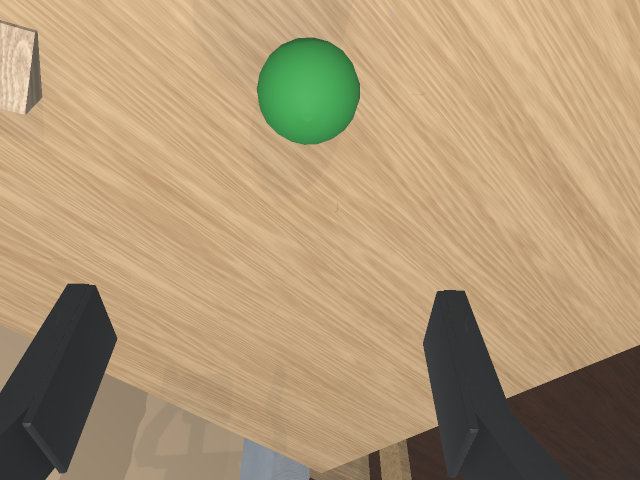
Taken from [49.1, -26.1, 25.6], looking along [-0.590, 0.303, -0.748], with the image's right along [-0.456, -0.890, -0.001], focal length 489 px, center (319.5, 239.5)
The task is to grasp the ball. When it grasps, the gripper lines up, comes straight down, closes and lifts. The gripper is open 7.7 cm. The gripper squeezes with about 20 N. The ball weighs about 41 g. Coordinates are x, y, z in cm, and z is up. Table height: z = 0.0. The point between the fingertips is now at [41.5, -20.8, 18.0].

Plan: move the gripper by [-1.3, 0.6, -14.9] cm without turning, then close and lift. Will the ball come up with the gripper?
Yes

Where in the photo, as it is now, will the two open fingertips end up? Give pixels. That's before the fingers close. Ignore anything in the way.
[216, 94] and [374, 97]

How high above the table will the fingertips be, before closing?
3.1 cm

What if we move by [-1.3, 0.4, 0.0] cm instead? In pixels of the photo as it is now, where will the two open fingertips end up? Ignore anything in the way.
[132, 347] and [430, 351]

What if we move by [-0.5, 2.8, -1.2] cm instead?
[58, 319] and [332, 323]

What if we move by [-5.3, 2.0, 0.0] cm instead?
[177, 428] and [421, 431]

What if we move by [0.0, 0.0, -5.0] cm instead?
[159, 189] and [402, 194]

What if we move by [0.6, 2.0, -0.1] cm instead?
[30, 320] and [342, 325]

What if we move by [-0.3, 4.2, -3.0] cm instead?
[43, 283] and [289, 287]

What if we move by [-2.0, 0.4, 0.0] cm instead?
[150, 360] and [438, 365]
